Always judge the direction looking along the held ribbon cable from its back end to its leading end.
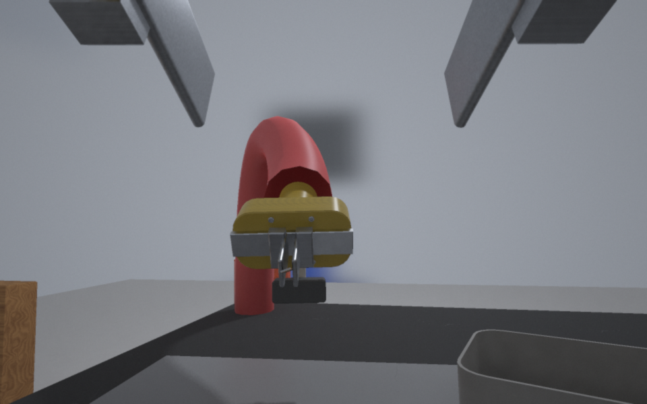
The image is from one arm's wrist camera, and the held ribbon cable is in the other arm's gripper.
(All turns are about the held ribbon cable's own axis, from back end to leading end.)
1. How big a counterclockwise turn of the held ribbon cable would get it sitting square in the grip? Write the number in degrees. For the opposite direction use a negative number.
18
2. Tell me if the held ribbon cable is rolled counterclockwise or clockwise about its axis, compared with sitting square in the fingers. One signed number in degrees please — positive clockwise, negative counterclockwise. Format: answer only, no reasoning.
18
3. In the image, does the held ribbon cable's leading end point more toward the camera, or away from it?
Toward
